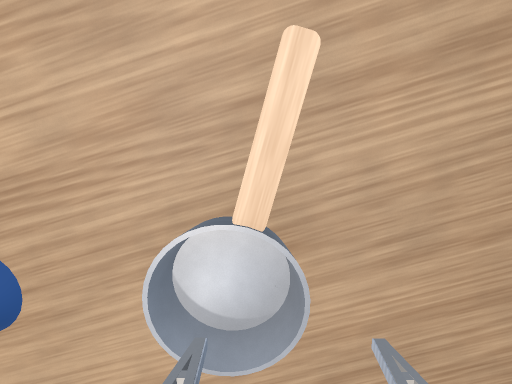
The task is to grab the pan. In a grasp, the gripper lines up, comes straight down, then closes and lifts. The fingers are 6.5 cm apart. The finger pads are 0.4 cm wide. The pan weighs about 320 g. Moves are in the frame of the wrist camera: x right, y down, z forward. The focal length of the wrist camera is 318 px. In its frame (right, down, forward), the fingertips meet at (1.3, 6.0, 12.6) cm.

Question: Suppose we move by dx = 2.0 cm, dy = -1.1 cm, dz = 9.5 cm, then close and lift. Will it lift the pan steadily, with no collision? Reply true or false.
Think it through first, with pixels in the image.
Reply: Open fingertips: (257, 262) and (350, 262)
Their height above the table: 2.2 cm
Way in: clear.
The fingers overlap it by 1.8 cm from their tips.
Width at the pads: 0.8 cm
Once gripped, the pads press on it about 25° from head-on.
Weight: about 320 g
Center of mass: (233, 271), 4.6 cm horizontally from the middle of where it's gripped
That's more twist than the pads can resist.
Answer: false

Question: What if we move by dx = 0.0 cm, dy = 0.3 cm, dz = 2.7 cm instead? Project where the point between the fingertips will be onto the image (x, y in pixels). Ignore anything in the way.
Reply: (283, 323)

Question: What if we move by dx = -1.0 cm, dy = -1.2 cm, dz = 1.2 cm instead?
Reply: (262, 301)

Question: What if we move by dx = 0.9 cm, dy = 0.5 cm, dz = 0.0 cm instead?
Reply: (312, 355)

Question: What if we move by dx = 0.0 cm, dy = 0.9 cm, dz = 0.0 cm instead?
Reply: (289, 366)

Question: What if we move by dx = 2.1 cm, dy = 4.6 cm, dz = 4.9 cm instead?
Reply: (317, 383)
